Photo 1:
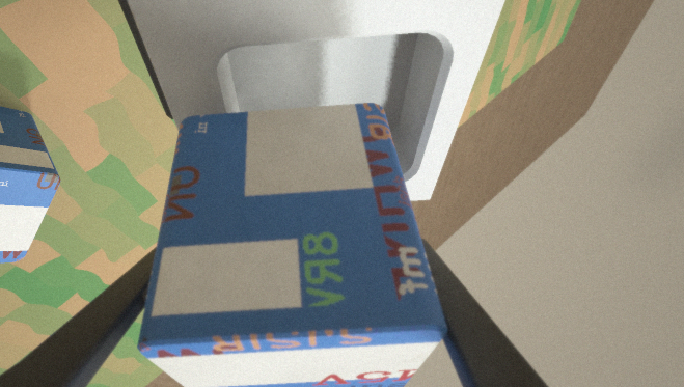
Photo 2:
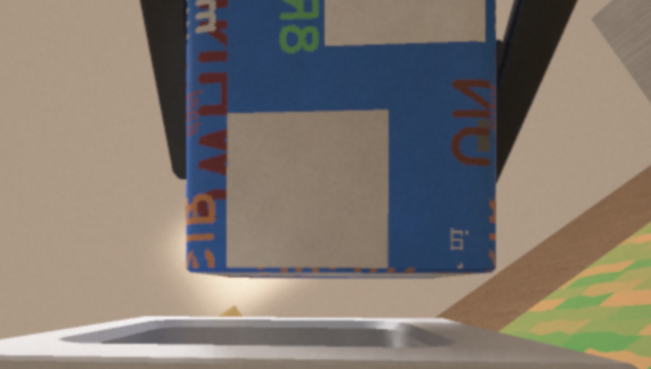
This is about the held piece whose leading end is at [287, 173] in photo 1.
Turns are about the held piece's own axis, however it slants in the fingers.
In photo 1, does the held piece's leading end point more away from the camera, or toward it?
Away
